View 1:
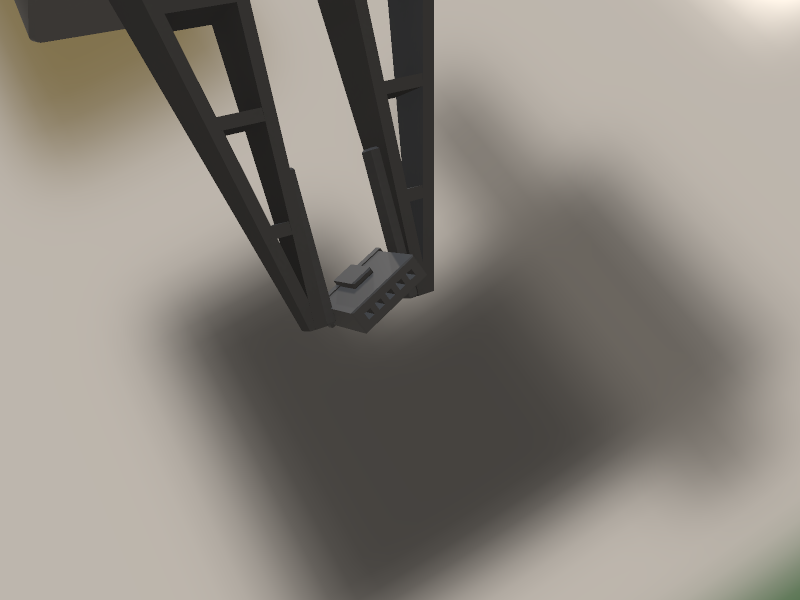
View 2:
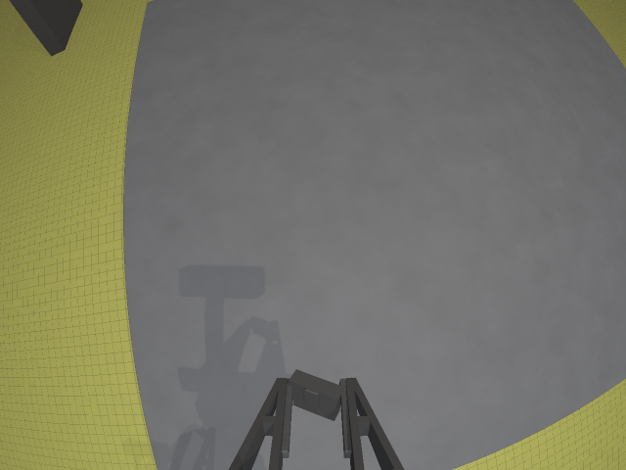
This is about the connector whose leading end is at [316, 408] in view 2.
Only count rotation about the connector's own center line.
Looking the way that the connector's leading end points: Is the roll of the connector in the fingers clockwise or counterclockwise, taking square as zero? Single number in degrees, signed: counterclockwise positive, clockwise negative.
-25

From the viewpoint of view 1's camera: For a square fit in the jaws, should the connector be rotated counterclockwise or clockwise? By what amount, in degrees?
25° clockwise

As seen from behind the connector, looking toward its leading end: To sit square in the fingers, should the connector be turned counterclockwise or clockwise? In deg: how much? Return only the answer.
25° counterclockwise

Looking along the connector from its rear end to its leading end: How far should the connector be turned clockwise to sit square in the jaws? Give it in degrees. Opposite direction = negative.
-25
